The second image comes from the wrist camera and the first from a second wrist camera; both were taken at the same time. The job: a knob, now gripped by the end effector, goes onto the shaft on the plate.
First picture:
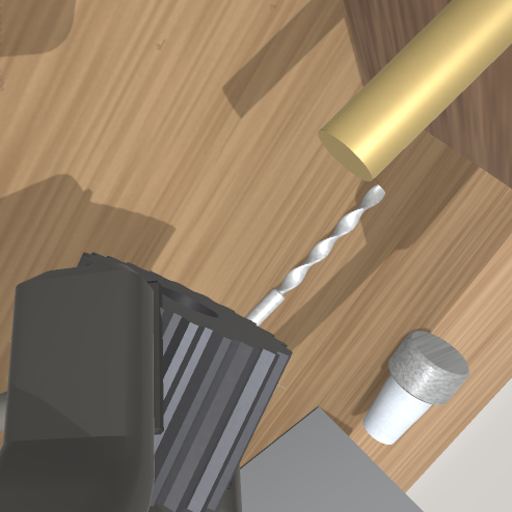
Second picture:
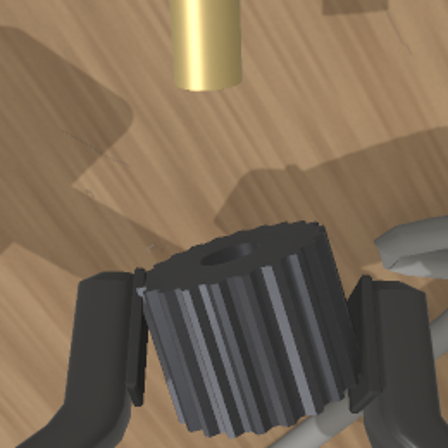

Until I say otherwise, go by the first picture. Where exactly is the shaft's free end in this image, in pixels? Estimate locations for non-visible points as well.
(344, 156)
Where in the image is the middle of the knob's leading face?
(186, 301)
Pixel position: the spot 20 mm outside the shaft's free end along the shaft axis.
(222, 275)
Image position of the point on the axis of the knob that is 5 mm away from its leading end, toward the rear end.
(168, 338)
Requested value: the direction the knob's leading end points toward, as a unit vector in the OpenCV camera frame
[0.41, -0.91, -0.07]
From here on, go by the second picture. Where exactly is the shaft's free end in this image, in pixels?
(208, 81)
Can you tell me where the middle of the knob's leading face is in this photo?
(229, 253)
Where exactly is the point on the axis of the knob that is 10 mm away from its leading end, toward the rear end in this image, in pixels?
(249, 320)
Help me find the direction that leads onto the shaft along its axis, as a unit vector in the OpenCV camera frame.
[-0.05, -0.93, -0.37]
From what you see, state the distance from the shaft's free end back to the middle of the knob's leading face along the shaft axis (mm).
25 mm
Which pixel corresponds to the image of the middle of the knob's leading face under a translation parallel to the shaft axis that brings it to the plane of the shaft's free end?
(222, 77)
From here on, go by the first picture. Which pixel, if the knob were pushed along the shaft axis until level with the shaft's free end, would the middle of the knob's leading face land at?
(335, 154)
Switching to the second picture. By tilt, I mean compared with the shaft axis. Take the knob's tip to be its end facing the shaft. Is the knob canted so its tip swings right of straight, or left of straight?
Left
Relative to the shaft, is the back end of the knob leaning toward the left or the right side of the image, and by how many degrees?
Toward the right side, 14.5 degrees
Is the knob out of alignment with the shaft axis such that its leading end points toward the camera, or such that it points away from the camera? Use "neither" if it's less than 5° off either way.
away
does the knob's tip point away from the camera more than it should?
yes
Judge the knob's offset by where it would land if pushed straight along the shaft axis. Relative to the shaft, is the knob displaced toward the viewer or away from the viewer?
Away from the viewer
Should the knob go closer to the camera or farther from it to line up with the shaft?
Closer
